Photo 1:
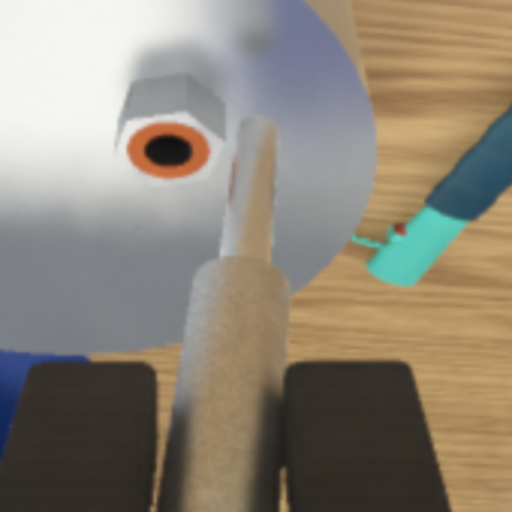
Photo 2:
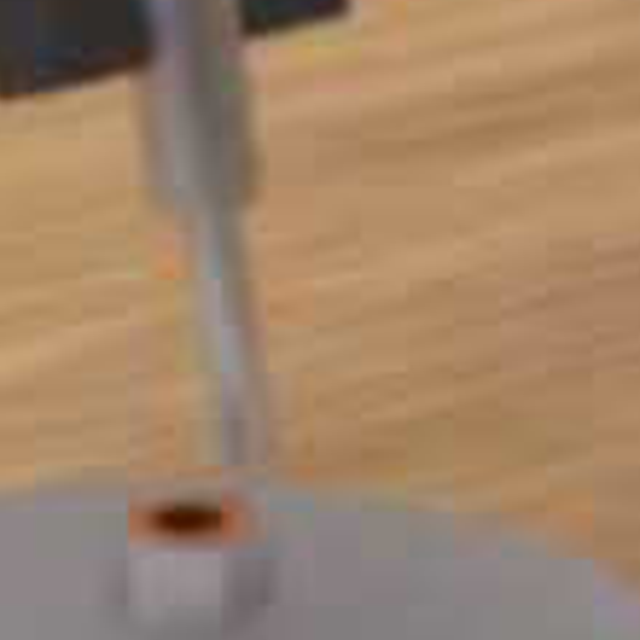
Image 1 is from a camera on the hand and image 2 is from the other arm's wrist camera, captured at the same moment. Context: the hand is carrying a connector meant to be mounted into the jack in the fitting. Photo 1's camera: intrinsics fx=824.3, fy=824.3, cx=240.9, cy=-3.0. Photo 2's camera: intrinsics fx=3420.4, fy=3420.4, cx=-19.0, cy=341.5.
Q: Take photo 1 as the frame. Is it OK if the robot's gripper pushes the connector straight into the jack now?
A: Not yet. Tilt the connector's rear end 6 deg right and 4 deg to the far side, pivoting on its leading end. Shift the connector 8.6 mm left and 4.0 mm to the far side. Then slide it straight in.
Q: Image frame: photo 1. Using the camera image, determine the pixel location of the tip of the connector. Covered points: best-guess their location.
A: (259, 127)
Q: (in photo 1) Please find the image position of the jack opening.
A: (168, 150)
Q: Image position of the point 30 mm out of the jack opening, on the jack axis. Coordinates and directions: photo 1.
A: (145, 485)
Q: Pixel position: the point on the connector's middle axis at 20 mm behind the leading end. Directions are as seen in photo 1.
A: (239, 311)
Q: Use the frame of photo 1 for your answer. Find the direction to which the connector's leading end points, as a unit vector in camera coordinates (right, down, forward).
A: [0.09, -0.54, 0.83]
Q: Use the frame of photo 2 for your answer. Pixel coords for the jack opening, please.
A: (188, 519)
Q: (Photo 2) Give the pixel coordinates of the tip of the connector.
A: (249, 457)
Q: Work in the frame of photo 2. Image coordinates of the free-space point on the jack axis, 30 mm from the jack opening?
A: (179, 54)
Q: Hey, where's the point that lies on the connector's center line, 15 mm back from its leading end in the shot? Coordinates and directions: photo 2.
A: (215, 241)
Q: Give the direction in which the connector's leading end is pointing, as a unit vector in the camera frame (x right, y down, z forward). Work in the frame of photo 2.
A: [0.17, 0.92, 0.35]
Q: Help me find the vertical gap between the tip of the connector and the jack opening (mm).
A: 0.6 mm
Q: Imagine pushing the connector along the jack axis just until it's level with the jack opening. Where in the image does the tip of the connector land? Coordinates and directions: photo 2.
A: (249, 465)
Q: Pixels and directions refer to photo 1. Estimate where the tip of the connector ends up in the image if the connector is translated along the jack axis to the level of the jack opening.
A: (259, 122)
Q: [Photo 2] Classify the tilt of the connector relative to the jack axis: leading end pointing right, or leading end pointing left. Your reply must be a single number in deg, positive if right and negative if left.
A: 8
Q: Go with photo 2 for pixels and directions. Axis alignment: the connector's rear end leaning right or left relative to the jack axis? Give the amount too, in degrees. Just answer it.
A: left, 8 deg
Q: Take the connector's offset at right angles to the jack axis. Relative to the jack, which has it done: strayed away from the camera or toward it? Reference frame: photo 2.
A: away
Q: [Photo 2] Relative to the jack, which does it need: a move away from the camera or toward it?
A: toward
